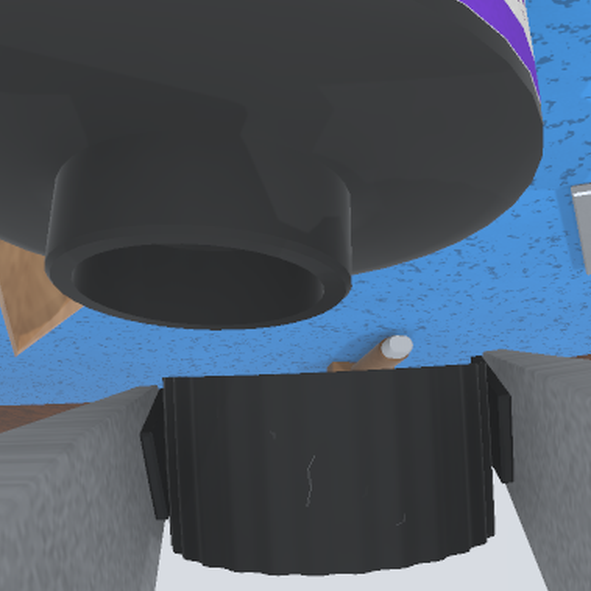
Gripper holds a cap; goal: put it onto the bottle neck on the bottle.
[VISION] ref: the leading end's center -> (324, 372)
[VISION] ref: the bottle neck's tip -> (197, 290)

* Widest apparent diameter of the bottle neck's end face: 296 px
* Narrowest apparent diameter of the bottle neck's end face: 94 px
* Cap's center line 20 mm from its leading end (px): (332, 521)
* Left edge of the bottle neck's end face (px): (53, 284)
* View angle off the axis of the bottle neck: 72 deg
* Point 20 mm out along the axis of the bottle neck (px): (191, 455)
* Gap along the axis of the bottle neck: 0.74 cm
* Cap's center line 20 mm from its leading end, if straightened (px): (326, 524)
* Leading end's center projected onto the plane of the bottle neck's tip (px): (323, 318)

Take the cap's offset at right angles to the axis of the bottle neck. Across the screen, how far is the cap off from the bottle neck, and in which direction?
16.2 mm to the right

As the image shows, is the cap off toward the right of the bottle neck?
Yes

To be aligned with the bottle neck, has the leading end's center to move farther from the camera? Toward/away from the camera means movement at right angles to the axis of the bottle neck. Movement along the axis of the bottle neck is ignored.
No

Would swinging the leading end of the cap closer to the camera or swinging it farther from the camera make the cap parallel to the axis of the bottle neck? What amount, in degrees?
Farther, 13 deg

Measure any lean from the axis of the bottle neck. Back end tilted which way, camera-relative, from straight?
Away from the camera.

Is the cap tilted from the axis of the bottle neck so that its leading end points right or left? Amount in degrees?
Left, 3 deg
